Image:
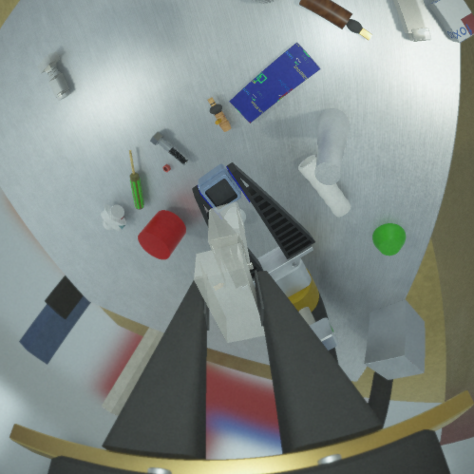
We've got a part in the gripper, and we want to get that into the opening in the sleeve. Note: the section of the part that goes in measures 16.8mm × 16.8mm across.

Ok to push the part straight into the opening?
No. Swing the part's tail end 5.6° right, pivoting on its tip. Roll it 17.4° counterclockwise, as seen from its tail end. Shift the part 1.9 mm toward the camera. Then push it straight in.
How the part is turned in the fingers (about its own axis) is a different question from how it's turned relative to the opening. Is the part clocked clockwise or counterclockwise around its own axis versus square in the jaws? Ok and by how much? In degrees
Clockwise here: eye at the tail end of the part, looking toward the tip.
12.2° counterclockwise
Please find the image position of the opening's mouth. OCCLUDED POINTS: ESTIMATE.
[221, 194]
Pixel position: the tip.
[227, 216]
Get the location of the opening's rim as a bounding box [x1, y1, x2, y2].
[203, 177, 238, 210]
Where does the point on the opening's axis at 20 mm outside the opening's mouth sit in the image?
[224, 205]
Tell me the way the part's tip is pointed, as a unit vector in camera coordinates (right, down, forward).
[-0.01, -0.55, 0.84]
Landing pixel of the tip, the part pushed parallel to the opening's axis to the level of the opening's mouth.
[221, 196]
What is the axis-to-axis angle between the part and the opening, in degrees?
5.8
